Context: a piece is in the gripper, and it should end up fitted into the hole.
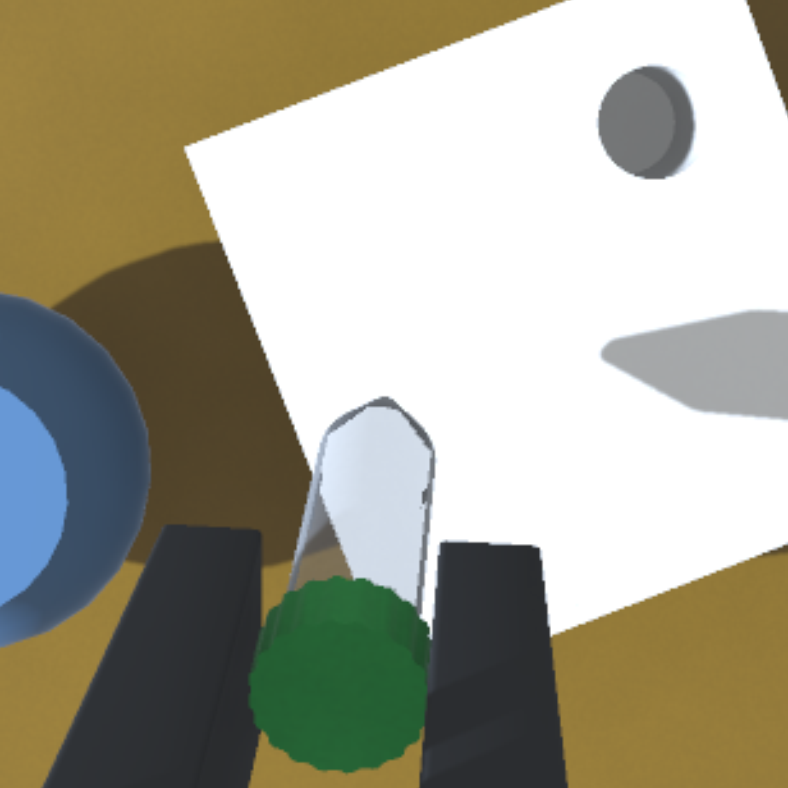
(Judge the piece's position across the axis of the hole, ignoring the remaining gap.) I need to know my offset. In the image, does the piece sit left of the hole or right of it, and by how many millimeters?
Left of it, 29.9 mm

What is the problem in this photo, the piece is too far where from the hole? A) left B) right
A

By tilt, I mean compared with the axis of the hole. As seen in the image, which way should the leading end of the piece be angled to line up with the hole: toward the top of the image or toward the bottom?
bottom

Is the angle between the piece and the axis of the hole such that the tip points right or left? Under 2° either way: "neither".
right

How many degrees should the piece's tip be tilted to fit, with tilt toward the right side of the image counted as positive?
-6°

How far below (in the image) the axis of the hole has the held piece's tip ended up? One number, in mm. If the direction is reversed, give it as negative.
28.5

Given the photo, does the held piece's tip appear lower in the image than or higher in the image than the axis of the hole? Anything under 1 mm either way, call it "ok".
lower

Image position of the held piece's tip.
(384, 409)

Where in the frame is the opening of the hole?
(654, 122)

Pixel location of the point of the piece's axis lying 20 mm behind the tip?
(368, 514)

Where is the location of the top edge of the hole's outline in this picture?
(654, 65)

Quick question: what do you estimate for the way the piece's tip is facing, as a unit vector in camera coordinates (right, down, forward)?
[0.06, -0.38, 0.92]

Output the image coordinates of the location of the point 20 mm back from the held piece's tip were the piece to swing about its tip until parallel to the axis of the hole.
(390, 445)

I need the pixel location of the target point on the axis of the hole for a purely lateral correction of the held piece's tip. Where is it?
(686, 121)

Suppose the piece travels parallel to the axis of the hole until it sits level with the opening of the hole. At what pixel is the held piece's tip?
(380, 383)
